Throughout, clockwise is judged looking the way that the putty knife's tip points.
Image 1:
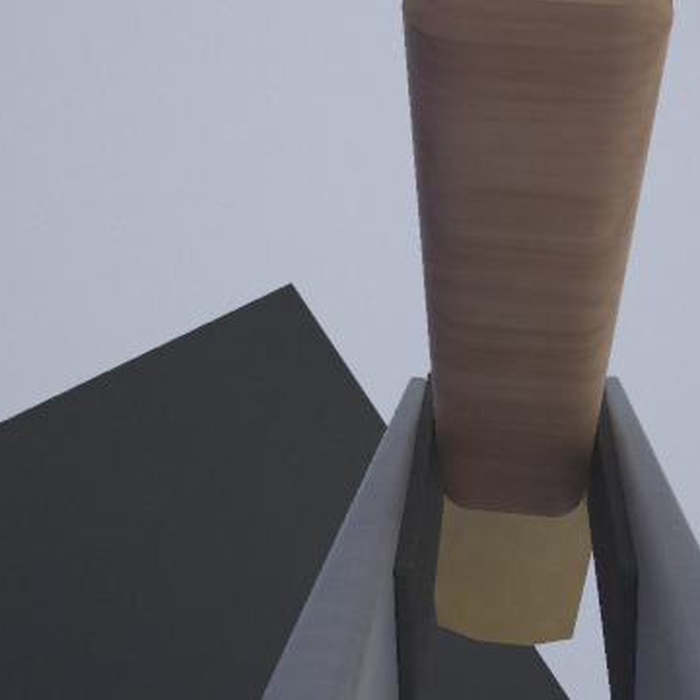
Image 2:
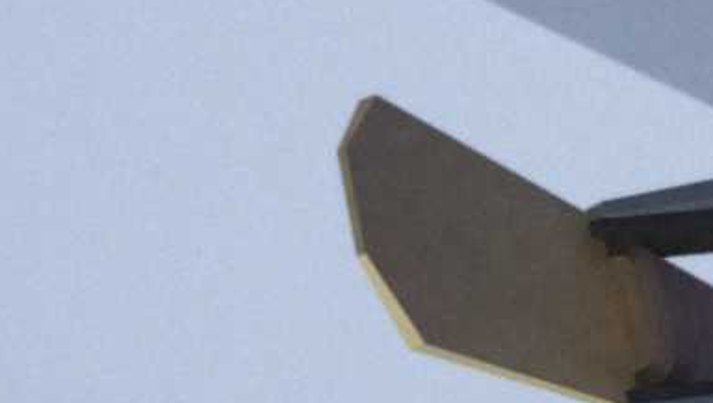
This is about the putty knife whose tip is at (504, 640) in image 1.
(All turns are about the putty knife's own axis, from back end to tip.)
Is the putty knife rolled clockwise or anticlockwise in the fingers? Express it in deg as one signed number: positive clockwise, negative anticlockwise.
4.8
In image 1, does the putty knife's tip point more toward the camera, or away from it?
Away
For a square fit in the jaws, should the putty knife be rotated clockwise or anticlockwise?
Anticlockwise
